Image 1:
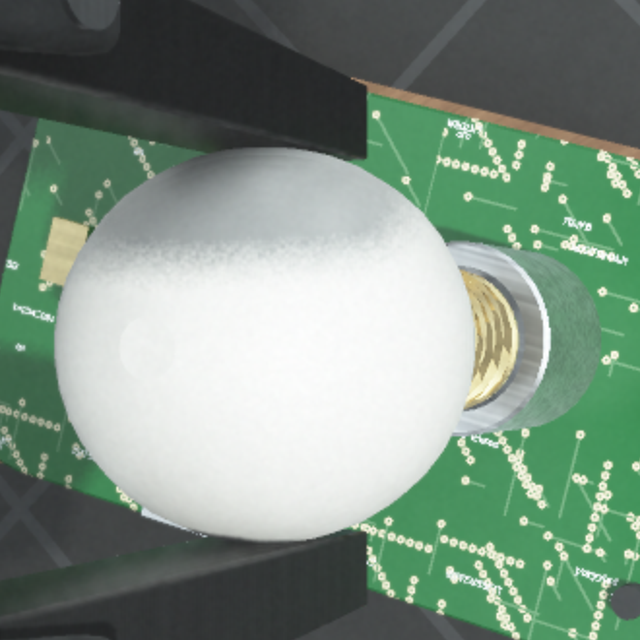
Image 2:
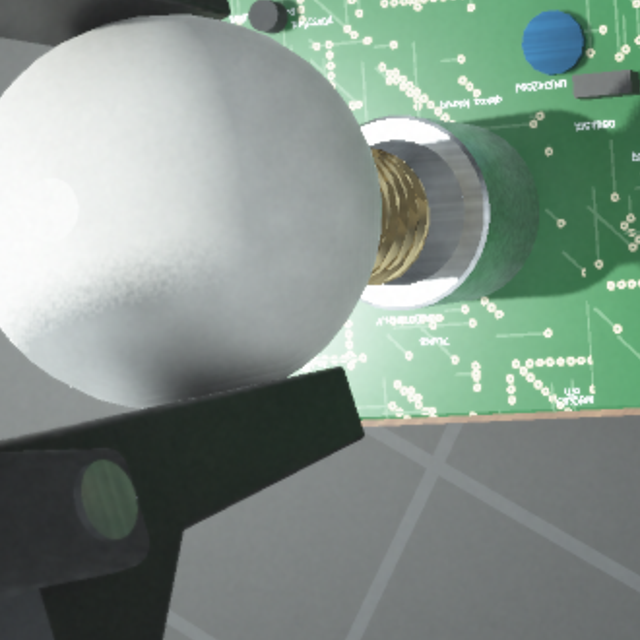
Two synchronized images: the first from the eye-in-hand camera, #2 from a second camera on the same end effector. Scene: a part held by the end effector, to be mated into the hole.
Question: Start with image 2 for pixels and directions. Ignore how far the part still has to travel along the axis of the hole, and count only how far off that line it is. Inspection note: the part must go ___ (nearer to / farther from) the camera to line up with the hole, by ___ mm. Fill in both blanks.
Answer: Nearer to, 1.5 mm
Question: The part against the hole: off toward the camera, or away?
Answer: away
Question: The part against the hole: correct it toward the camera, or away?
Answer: toward the camera
